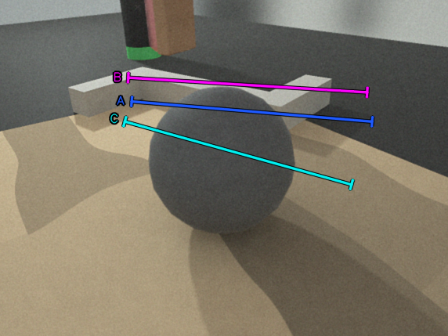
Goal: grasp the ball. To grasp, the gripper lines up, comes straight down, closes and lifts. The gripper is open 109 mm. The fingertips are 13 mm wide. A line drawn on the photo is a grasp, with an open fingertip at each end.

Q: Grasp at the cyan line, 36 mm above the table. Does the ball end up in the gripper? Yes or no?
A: Yes
